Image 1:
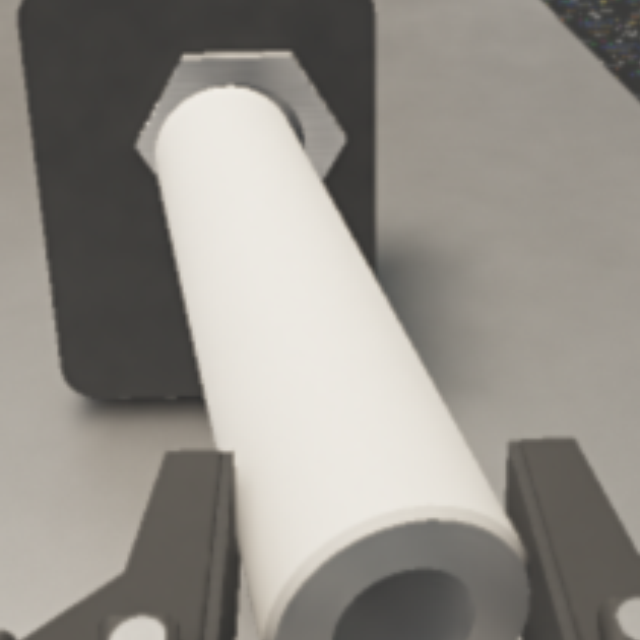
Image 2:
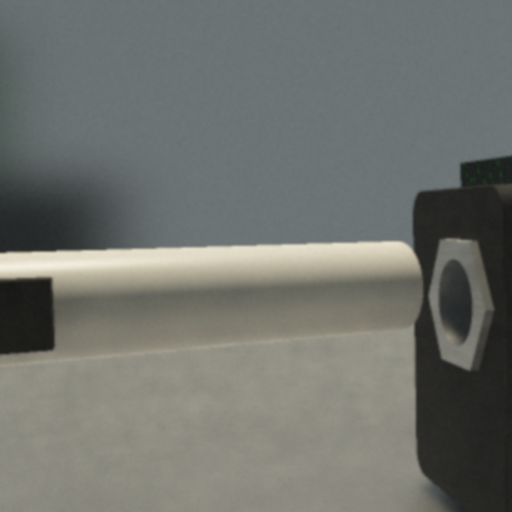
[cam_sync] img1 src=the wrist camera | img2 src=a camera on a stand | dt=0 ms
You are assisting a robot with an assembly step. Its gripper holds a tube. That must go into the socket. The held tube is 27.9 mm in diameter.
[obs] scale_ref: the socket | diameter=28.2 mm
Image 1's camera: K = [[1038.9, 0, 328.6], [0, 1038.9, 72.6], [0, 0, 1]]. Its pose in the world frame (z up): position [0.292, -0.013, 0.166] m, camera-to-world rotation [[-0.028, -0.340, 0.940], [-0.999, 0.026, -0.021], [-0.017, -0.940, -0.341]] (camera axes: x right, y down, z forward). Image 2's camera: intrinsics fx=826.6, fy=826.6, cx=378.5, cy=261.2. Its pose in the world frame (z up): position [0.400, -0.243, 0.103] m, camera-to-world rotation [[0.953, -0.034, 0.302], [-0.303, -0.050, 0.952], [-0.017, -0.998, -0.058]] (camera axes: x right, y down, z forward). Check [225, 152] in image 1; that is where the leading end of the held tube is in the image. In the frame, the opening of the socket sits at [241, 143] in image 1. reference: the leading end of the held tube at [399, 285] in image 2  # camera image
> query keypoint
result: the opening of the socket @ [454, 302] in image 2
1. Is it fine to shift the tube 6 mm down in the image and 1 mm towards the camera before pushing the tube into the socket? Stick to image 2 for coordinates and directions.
No. Tilt the tube's rear end 12° away from the camera, pivoting on its leading end. Then make that move, and guide it straight in.
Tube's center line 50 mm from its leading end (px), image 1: [272, 276]
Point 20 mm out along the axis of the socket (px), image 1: [235, 183]
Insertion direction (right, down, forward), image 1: [-0.03, -0.34, 0.94]
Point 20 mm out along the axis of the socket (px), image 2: [395, 305]
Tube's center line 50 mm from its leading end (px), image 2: [250, 294]
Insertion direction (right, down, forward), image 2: [0.95, -0.03, 0.30]
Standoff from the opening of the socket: 18 mm
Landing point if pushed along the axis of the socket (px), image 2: [452, 283]
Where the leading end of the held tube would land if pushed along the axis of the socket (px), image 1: [230, 118]
